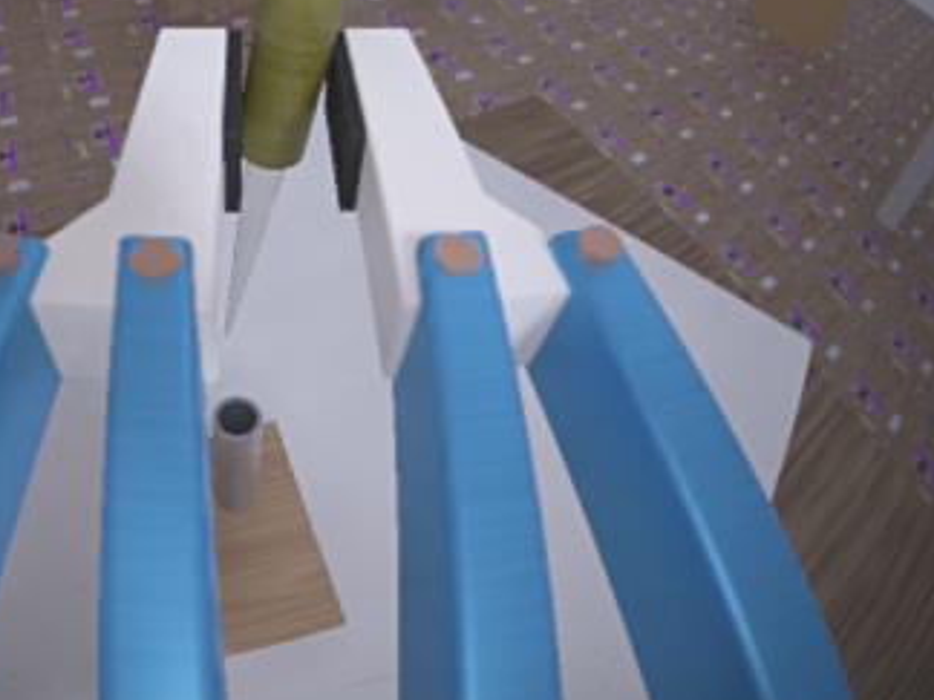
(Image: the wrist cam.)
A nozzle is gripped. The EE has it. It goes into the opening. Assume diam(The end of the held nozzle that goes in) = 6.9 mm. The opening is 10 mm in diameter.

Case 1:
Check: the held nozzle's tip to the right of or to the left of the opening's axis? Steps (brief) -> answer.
Lower end at [226, 334], opening at [237, 418]
Gap along the axis ≈ 30.3 mm
Pushed straight in, it lands at [227, 395]
Its miss has a component of 9.6 px to the left
Scale that way ≈ 4.0 px/mm
Offset = 9.6 / 4.0 = 2.4 mm
Final answer: left
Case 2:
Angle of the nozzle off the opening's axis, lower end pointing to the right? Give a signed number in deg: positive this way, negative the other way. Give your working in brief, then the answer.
Lower end at [226, 334]
50 mm back along its center line: [264, 171]
If it were straight, that would be at [224, 169]
The difference has a component of 39.4 px to the right
At about 6.12 px/mm, that's 39.4 / 6.12 = 6.4 mm
Its top leans asin(6.4 / 50) = 7° that way, so its lower end points to the left
Final answer: -7
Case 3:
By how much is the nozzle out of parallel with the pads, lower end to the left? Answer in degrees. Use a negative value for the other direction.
+8
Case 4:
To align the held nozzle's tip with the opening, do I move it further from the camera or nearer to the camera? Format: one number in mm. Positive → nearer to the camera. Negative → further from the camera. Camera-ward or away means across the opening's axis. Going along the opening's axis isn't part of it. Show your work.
Lower end at [226, 334], opening at [237, 418]
Gap along the axis ≈ 30.3 mm
Pushed straight in, it lands at [227, 395]
Its miss has a component of 22.7 px further from the camera
Scale that way ≈ 3.45 px/mm
Offset = 22.7 / 3.45 = 6.6 mm
Final answer: +6.6
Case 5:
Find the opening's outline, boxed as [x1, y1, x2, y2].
[217, 401, 257, 435]
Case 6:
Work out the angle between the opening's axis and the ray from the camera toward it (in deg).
25 deg
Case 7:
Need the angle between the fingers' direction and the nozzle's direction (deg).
90 deg
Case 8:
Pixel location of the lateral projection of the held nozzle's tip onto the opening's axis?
[238, 359]
